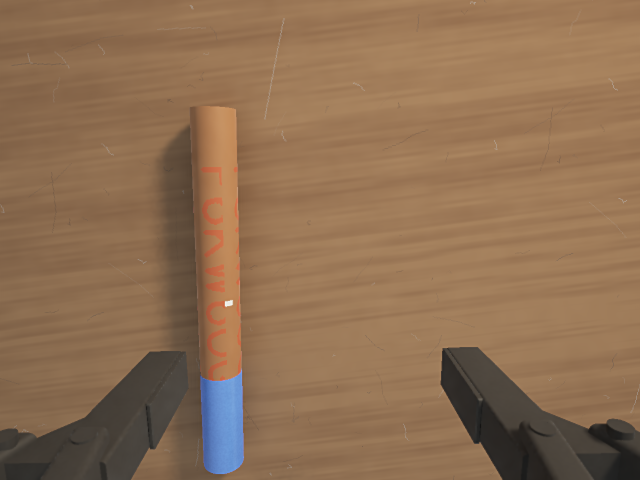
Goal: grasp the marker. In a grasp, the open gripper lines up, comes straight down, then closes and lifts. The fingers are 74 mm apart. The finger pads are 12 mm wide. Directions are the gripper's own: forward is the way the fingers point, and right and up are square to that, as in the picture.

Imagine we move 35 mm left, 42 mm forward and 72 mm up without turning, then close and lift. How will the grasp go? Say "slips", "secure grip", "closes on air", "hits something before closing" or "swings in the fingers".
secure grip

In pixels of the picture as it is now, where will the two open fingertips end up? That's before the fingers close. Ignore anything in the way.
(108, 126) and (316, 124)

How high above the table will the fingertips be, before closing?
8 mm
